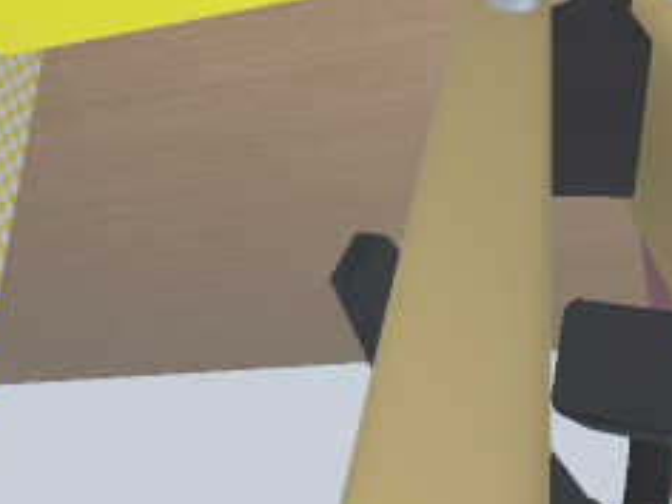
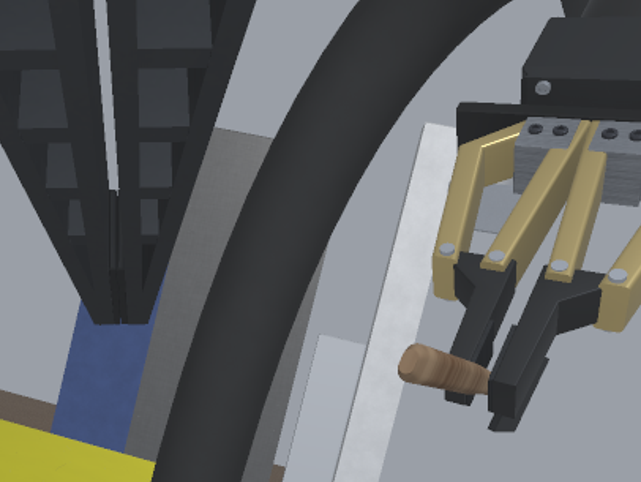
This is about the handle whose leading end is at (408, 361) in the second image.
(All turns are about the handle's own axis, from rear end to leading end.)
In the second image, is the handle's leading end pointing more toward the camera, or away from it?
Toward
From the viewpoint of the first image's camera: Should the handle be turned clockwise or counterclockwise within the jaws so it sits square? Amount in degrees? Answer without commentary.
Clockwise, 9°
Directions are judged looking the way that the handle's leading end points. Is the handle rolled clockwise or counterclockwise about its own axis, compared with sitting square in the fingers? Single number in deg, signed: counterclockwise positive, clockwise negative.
9
